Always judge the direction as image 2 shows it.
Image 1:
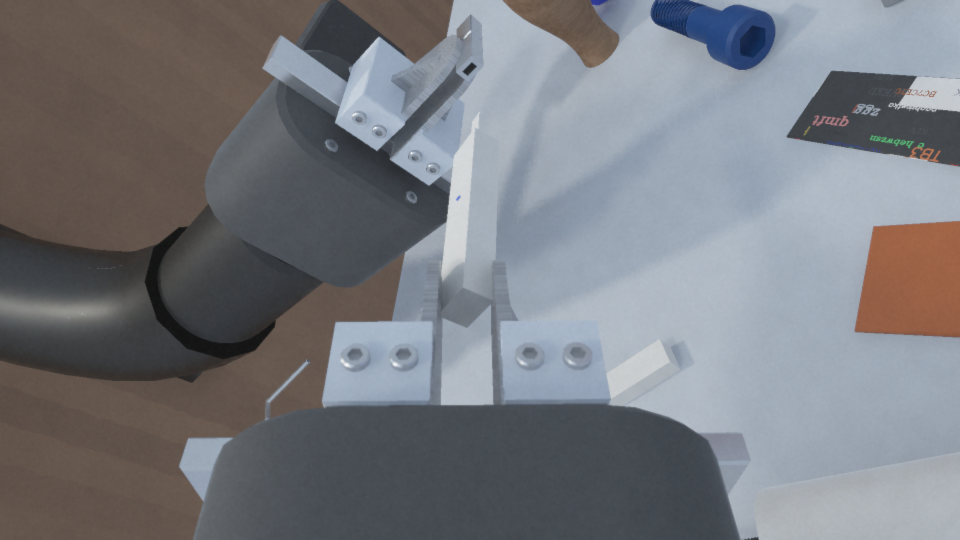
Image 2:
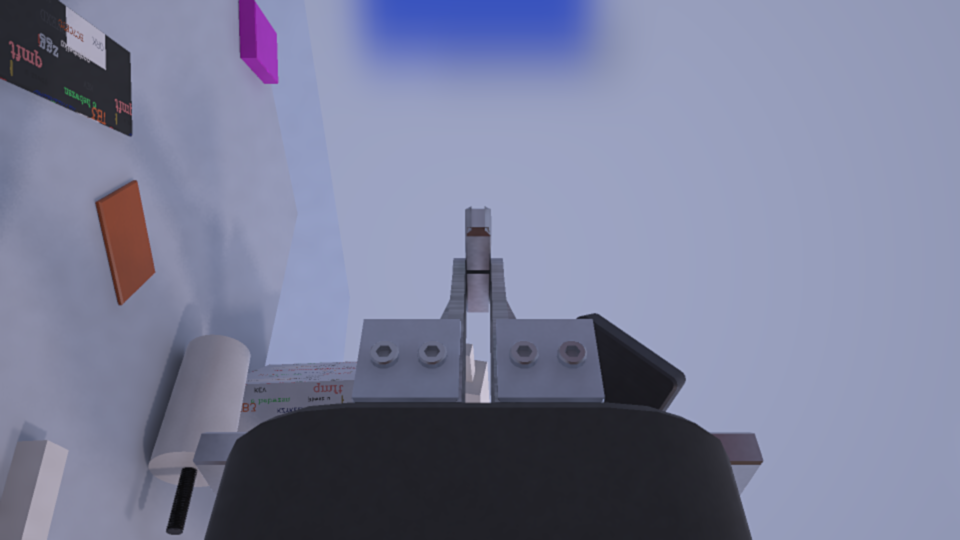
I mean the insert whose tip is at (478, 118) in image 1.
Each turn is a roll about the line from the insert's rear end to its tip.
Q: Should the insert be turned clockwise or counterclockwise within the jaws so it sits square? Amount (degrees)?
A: clockwise, 31.2°

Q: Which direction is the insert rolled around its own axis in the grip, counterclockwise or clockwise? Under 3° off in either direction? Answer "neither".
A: counterclockwise
